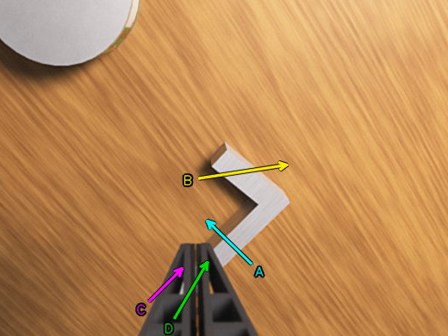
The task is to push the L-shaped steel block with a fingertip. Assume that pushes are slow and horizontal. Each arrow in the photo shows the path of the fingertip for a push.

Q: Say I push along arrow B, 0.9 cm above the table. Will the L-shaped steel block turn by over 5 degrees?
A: Yes.
